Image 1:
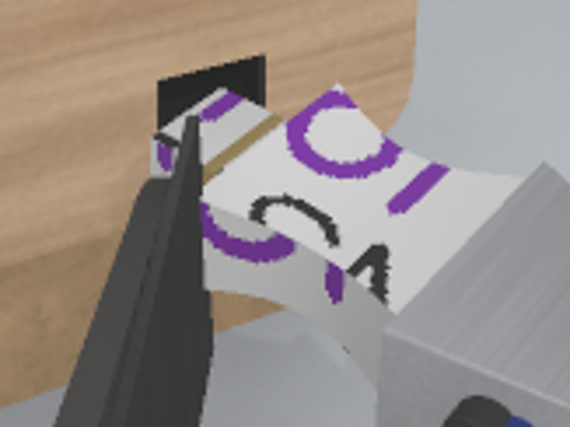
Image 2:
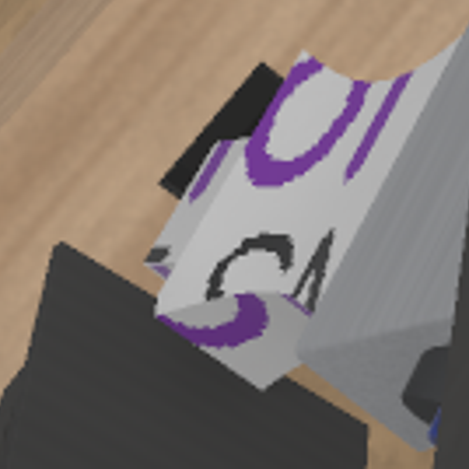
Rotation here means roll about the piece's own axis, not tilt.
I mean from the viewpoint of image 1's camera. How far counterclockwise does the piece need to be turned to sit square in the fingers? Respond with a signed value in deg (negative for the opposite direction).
7
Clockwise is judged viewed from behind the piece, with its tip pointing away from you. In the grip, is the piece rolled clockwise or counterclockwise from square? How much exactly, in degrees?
7° clockwise
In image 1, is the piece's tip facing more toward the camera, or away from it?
Away
